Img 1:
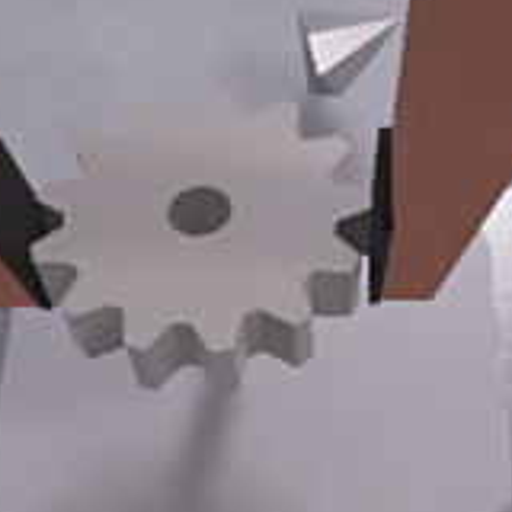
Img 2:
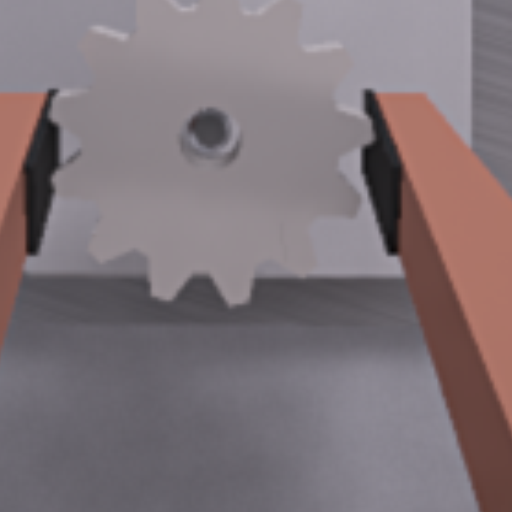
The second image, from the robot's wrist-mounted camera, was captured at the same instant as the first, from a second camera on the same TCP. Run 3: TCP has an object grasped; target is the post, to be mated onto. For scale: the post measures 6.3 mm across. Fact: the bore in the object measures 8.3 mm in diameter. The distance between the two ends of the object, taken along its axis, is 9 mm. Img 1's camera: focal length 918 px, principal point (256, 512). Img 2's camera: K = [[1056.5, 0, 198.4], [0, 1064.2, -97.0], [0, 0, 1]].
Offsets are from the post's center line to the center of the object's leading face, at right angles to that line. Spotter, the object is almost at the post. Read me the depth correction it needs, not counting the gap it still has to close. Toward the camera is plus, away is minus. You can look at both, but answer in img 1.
+0.9 mm

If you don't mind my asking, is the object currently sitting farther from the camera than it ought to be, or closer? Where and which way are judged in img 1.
farther

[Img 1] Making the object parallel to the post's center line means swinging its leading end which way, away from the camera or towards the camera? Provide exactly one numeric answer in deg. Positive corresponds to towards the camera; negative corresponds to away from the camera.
0
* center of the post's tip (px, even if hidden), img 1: (210, 279)
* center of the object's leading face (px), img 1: (207, 258)
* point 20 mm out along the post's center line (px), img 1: (191, 168)
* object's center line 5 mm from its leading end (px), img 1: (203, 232)
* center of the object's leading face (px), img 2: (209, 128)
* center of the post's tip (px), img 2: (209, 131)
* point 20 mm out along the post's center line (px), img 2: (211, 157)
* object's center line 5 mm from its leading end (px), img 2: (210, 134)
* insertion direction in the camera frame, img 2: [0.00, 0.05, 1.00]
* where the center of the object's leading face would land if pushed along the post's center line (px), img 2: (209, 125)
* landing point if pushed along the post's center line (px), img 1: (210, 274)

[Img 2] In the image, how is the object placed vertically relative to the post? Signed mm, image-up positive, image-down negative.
+0.9 mm

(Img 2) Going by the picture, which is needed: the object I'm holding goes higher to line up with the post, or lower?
lower
